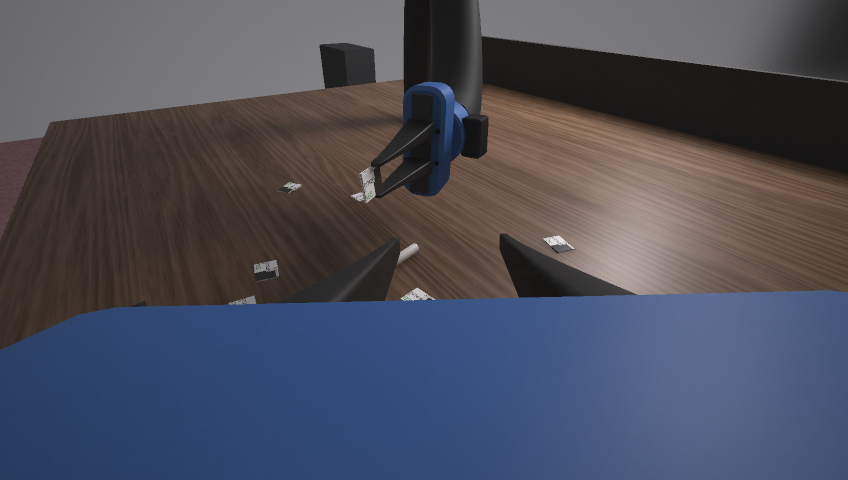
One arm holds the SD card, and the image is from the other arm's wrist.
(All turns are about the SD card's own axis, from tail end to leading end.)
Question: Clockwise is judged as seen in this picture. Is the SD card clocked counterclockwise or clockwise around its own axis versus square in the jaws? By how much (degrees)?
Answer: counterclockwise, 8 degrees

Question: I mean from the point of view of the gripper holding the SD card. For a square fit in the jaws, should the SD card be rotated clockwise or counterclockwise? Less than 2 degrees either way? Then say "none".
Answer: counterclockwise

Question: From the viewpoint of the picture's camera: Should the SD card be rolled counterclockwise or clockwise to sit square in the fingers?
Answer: clockwise

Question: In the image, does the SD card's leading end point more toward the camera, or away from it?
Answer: toward

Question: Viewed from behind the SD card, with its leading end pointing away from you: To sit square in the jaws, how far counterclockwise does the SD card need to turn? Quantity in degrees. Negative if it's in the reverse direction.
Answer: 8
